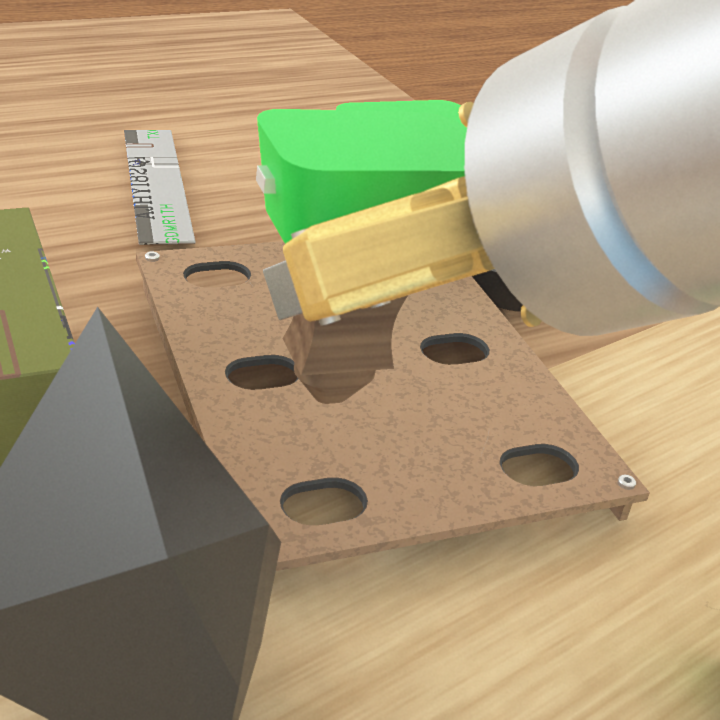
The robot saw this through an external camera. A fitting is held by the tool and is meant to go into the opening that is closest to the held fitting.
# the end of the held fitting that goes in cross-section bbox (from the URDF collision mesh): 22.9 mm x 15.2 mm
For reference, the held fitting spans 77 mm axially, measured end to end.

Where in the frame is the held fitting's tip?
(330, 396)

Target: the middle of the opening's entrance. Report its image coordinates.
(324, 500)

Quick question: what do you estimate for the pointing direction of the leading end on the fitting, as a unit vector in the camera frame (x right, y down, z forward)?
[-0.16, 0.82, 0.55]

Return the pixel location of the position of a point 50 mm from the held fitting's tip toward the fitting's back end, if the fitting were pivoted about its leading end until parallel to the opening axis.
(348, 239)

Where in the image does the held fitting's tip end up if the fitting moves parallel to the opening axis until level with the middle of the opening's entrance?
(318, 498)

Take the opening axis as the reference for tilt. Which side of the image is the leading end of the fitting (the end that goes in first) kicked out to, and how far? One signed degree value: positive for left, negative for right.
3°

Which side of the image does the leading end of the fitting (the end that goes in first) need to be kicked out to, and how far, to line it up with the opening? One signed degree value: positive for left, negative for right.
-3°

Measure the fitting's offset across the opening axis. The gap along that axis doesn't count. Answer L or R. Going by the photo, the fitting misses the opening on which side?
L

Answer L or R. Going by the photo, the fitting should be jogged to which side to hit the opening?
R

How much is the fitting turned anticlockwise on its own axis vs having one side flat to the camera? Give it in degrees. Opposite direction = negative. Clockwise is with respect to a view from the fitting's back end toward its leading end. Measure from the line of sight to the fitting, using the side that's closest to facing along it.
24

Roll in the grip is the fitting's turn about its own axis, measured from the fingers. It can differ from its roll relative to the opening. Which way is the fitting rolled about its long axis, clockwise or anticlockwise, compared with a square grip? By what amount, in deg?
Clockwise, 22°

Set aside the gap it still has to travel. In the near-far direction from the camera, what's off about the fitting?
It's too far from the camera.

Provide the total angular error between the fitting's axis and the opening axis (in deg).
3°
